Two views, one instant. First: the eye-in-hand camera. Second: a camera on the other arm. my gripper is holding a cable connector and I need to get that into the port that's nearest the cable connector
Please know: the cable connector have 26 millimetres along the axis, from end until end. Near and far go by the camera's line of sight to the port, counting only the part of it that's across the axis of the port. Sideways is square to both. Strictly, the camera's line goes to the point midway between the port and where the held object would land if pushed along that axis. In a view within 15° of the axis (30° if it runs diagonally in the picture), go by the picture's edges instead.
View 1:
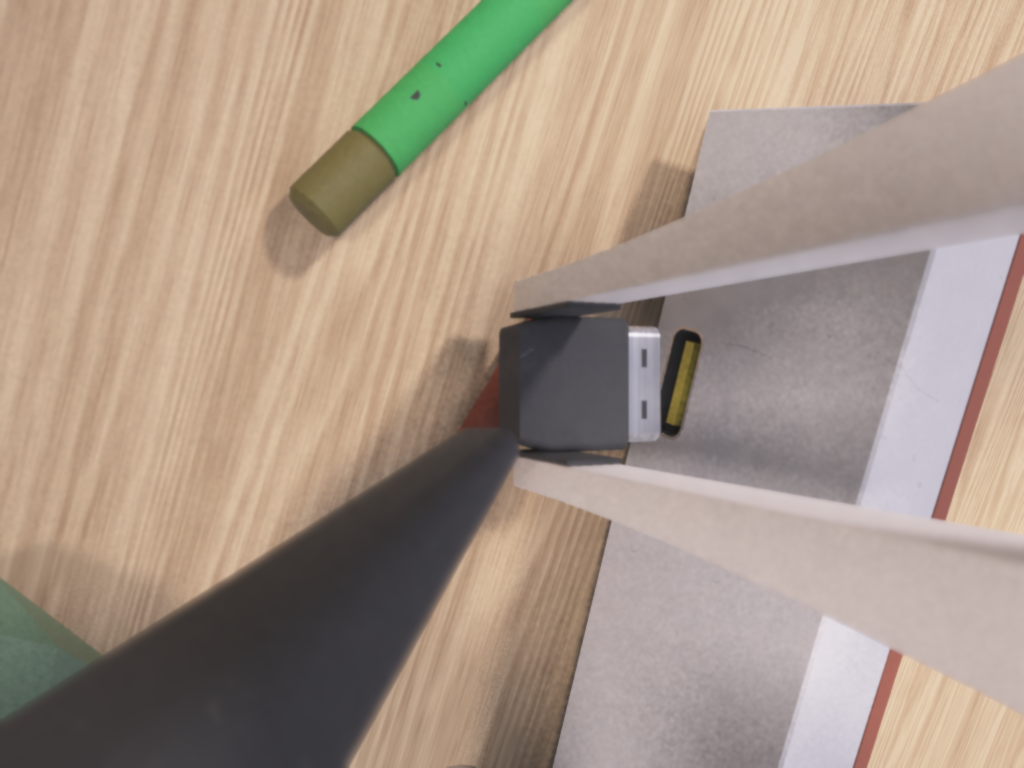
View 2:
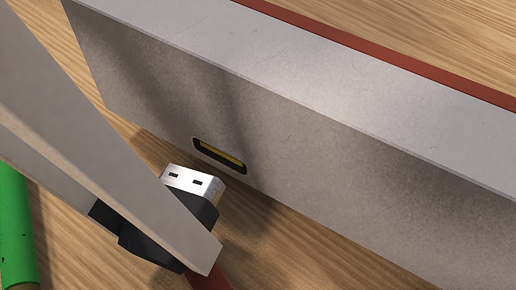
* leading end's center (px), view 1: (649, 383)
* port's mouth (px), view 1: (677, 383)
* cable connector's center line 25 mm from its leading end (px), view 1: (517, 383)
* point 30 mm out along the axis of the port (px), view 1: (546, 369)
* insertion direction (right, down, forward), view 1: [0.83, 0.07, 0.56]
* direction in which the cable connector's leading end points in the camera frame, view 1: [0.92, 0.00, 0.40]
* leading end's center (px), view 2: (196, 174)
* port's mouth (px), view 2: (219, 156)
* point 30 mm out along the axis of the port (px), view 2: (156, 233)
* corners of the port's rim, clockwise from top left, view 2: (191, 135), (246, 163), (247, 176), (194, 148)
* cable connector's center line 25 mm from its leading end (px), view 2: (151, 254)
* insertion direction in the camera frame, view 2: [0.53, -0.69, 0.48]
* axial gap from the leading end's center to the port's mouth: 10.8 mm
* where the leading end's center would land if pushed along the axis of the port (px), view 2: (218, 147)
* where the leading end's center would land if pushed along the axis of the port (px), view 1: (693, 388)
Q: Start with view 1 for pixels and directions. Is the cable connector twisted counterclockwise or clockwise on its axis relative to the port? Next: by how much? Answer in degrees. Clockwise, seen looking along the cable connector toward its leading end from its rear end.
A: counterclockwise, 14°
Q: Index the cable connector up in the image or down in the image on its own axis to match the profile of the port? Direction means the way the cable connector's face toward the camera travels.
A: down
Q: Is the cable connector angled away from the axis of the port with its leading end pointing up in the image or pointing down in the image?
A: up
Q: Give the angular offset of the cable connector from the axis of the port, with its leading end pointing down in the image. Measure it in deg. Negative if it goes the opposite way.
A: -5
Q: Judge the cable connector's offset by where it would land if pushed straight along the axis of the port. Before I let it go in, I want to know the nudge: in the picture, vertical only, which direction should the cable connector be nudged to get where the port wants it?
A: Up
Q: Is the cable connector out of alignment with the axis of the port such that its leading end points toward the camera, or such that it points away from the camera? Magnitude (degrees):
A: toward, 10°
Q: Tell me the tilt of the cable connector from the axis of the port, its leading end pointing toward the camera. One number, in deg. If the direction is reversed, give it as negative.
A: +10
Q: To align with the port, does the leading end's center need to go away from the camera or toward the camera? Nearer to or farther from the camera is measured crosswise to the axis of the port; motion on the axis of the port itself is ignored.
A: away
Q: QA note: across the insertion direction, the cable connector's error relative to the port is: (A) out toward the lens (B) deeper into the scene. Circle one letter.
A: A
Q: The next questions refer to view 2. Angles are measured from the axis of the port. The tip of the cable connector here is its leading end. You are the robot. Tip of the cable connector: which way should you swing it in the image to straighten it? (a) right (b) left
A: a
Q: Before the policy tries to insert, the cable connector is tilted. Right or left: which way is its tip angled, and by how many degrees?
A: Left, 10 degrees
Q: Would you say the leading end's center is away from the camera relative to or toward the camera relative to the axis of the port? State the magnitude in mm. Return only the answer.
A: toward, 3.7 mm
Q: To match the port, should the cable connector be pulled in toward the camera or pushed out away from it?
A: Pushed out
